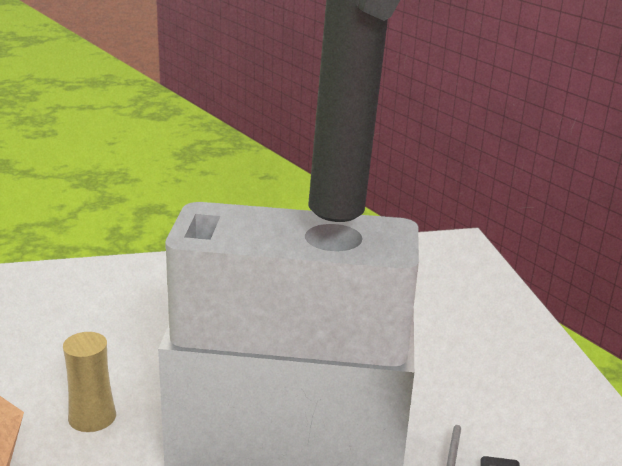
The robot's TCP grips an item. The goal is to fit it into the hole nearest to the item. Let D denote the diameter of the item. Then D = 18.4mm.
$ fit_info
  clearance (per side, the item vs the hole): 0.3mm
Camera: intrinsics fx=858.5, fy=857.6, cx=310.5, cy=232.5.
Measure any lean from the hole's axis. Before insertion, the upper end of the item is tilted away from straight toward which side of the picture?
Right
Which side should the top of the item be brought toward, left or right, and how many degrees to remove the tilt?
Left, 2.3°
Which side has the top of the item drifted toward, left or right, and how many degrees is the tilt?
Right, 2.3°
